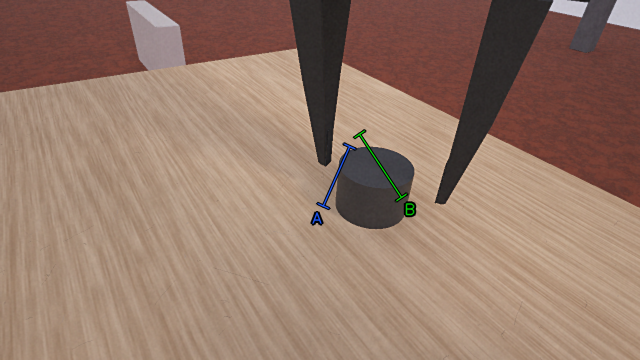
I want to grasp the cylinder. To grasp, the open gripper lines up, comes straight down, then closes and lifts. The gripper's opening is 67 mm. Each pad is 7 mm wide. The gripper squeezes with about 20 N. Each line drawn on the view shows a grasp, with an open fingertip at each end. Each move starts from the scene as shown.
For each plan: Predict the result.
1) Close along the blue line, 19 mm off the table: It slips out as the fingers close.
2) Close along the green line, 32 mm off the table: The fingers miss it, and close on air.
